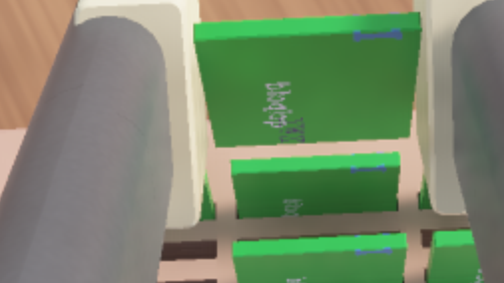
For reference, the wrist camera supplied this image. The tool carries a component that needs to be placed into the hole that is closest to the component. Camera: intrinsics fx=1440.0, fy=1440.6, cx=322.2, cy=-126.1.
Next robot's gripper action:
It's lined up and straight, so push it straight in.
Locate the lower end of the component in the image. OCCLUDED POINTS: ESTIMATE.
(312, 135)
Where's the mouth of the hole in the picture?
(319, 244)
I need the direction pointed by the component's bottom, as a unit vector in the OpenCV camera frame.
[0.01, 0.52, 0.86]
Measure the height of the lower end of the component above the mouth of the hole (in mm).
44.8 mm
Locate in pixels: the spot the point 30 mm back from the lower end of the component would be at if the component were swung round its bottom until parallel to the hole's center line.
(307, 33)
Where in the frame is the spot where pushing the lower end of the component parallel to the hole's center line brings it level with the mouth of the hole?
(317, 243)
